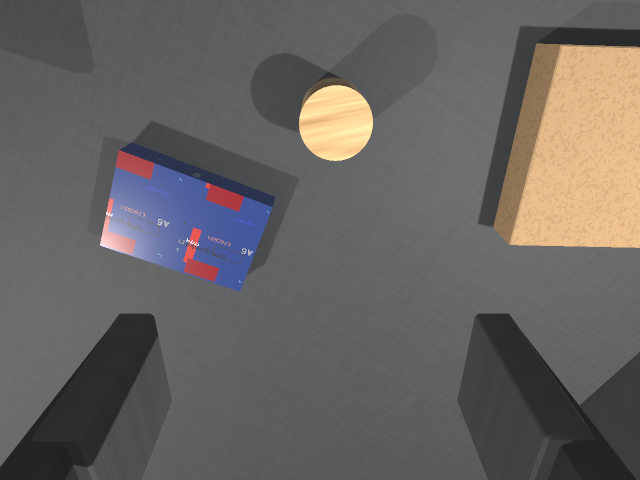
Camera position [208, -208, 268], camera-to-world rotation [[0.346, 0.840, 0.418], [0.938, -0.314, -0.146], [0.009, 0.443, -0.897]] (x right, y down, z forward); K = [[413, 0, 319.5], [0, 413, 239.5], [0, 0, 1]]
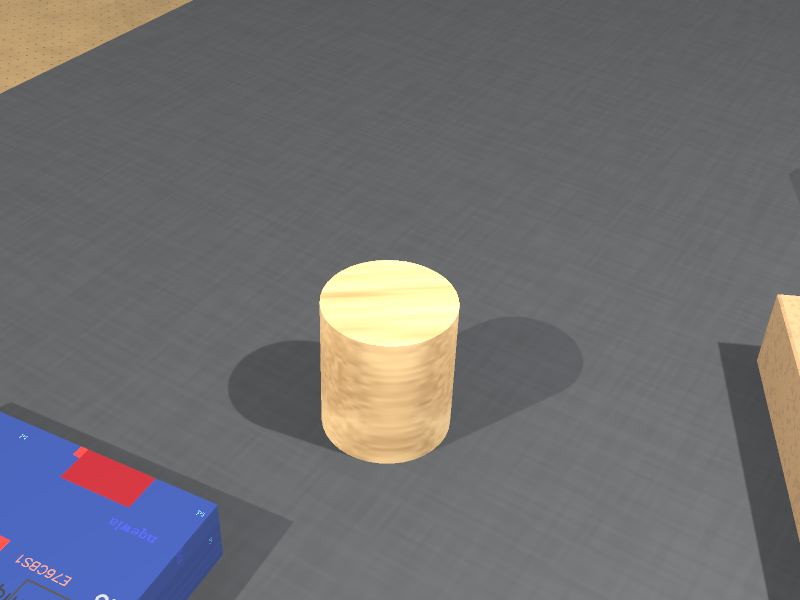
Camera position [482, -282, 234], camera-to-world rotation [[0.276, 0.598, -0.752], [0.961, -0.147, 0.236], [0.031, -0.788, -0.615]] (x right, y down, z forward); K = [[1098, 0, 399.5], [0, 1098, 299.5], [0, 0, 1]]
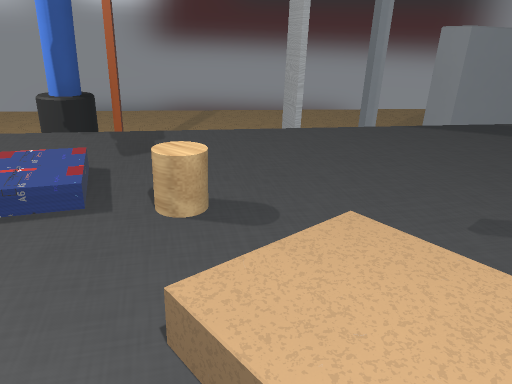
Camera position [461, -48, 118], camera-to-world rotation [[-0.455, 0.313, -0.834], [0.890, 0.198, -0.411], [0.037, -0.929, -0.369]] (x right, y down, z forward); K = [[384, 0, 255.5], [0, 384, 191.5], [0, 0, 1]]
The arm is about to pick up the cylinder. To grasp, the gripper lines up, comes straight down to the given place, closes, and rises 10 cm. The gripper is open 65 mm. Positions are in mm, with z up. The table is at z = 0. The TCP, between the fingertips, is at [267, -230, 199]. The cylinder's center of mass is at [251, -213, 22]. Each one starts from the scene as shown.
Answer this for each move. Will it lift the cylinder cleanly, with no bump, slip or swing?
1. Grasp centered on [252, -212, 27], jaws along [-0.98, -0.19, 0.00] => Yes
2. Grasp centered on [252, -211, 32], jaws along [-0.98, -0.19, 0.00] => Yes
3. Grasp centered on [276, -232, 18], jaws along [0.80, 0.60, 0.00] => No
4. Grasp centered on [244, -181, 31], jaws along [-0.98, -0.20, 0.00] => No
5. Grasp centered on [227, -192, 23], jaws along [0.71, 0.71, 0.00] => No
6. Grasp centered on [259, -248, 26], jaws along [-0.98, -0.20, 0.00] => No
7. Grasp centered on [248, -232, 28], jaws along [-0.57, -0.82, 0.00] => No
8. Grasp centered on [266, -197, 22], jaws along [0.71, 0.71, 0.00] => No
